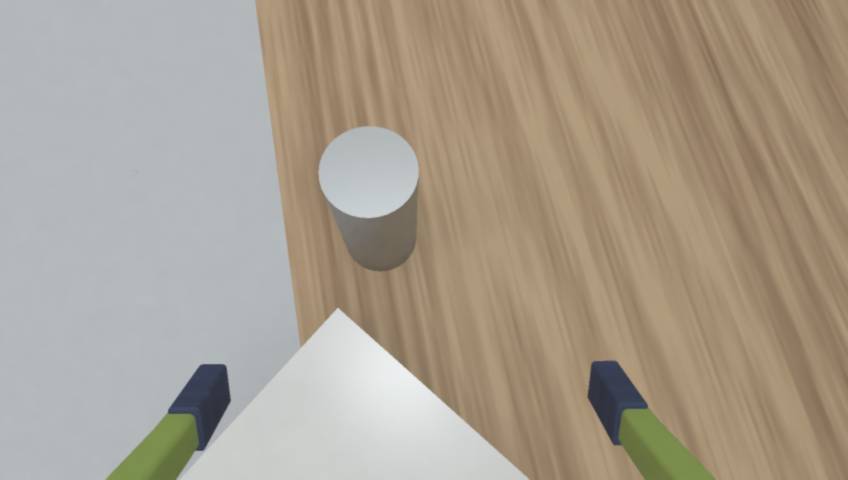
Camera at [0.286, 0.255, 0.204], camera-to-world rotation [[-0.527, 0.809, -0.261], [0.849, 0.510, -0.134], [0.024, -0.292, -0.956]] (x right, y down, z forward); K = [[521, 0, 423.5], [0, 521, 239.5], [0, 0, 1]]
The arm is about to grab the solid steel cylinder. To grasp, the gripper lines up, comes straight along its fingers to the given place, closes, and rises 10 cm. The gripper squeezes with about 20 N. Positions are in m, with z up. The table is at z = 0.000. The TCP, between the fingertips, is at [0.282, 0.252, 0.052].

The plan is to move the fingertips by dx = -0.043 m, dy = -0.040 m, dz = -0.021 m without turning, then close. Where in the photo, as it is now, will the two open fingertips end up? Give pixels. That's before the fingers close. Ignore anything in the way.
[233, 212] and [521, 211]

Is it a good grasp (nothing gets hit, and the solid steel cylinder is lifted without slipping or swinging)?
Yes
